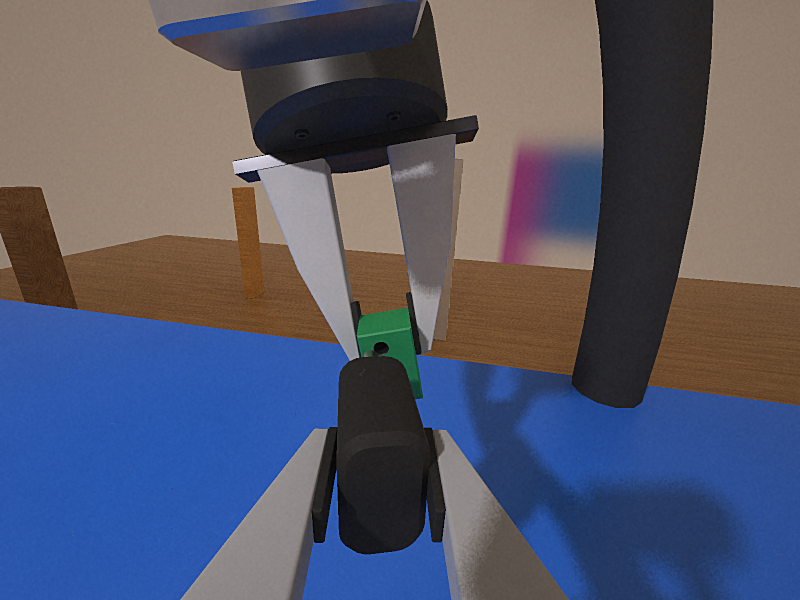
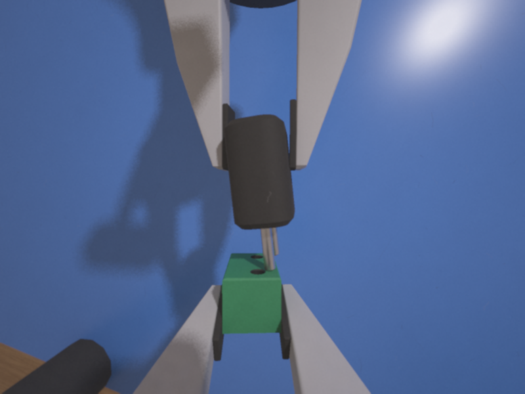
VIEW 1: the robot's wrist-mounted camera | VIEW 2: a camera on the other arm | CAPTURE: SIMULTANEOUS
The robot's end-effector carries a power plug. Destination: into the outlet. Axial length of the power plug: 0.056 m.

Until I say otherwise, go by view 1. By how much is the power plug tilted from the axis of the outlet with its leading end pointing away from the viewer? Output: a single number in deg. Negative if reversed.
+1
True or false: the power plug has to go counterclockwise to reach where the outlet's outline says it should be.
True.
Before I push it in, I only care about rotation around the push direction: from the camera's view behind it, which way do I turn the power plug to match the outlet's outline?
Counterclockwise
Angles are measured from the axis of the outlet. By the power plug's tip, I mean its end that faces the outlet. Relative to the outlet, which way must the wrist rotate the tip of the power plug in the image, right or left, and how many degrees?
Right, 6 degrees
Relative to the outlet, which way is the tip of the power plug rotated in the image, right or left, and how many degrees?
Left, 6 degrees
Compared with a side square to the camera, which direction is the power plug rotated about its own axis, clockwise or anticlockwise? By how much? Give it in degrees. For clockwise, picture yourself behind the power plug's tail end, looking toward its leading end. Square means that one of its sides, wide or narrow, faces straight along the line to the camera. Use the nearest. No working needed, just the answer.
6° clockwise
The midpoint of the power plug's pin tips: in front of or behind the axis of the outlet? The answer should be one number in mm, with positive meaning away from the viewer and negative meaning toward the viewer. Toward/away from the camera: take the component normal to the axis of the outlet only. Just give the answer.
+2.7
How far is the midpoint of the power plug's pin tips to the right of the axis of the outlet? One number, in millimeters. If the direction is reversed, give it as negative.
-6.2
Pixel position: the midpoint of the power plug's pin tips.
[369, 375]
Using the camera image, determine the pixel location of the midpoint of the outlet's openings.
[385, 369]
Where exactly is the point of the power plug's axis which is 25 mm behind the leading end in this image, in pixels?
[374, 418]
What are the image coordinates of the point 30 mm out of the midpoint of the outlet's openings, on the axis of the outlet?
[385, 422]
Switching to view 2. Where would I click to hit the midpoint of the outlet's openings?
[257, 263]
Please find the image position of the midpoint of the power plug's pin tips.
[272, 261]
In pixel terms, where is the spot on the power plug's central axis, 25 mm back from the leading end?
[266, 203]
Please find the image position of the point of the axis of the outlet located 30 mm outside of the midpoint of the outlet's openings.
[257, 192]
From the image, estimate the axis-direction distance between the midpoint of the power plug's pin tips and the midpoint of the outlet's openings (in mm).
0.5
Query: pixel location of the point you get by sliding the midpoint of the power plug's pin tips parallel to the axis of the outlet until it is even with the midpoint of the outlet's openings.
[272, 262]
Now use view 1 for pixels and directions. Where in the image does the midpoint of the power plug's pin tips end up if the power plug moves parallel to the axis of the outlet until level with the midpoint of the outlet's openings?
[369, 375]
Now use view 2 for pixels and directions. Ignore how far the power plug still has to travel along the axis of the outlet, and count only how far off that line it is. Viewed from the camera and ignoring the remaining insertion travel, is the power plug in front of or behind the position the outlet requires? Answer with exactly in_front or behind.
behind
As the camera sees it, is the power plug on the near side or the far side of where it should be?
the far side
